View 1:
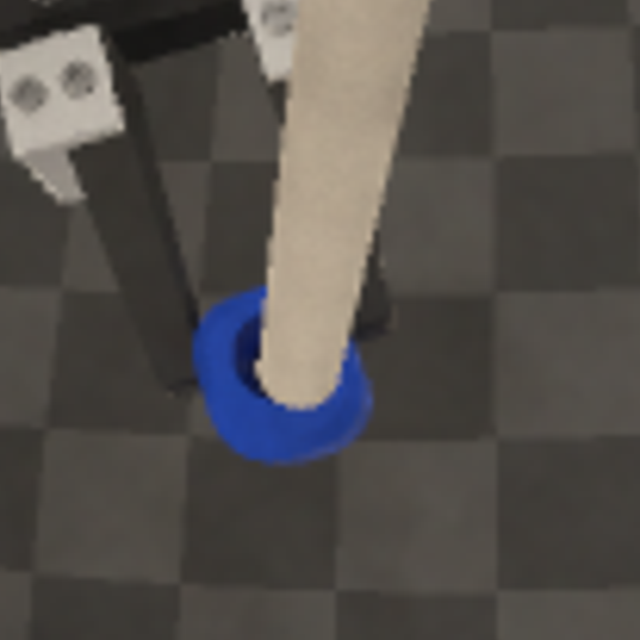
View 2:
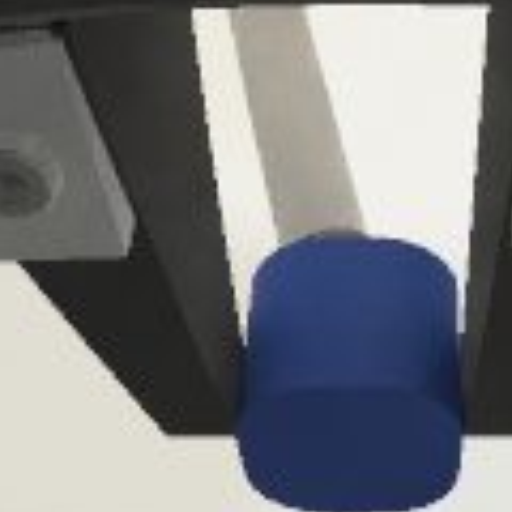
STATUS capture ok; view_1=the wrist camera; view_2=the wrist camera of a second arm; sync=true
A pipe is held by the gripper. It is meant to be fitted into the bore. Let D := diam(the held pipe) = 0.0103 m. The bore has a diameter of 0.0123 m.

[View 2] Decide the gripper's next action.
Tilt the pipe's rear end 16° right and 11° farther from the camera, pivoting on its tip. Shift the pipe 2.5 mm right and 4.2 mm closer to the camera. Then push it straight in.
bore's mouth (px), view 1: [277, 355]
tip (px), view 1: [298, 371]
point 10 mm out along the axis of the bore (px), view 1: [266, 347]
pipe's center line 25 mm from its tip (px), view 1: [312, 291]
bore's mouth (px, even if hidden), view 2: [346, 285]
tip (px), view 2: [326, 253]
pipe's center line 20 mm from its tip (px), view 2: [293, 119]
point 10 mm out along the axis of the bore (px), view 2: [350, 218]
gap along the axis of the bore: 8.4 mm
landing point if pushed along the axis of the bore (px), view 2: [322, 309]
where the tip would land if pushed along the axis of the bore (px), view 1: [306, 376]
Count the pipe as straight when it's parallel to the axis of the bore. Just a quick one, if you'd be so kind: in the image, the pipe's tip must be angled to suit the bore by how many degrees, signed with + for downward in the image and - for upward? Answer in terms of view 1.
-17°
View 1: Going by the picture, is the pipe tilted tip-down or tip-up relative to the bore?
tip-down
